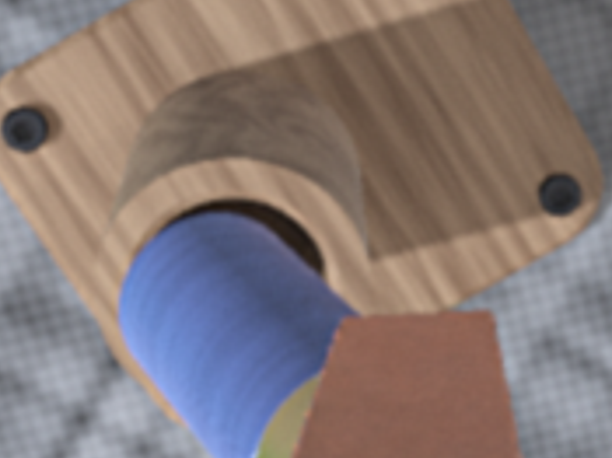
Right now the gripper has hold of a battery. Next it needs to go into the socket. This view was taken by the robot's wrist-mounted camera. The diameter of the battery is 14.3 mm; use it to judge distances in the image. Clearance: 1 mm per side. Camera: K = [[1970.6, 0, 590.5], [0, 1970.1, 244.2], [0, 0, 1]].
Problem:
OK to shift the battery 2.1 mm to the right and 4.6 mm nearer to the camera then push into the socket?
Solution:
Not yet. That move goes the wrong way. Tilt the battery's back end 21° to the left, pivoting on its tip. Shift the battery 2.1 mm to the right and 4.6 mm further from the camera. Then guide it straight in.

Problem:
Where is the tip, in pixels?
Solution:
[207, 298]

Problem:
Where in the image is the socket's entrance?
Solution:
[234, 291]

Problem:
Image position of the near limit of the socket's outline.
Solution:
[244, 201]

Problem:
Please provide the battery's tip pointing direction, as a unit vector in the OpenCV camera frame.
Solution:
[-0.48, -0.32, 0.82]

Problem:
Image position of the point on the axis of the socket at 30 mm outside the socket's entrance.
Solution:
[221, 427]

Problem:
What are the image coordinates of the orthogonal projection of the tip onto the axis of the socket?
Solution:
[228, 355]

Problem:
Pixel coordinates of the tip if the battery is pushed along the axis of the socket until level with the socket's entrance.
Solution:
[215, 237]
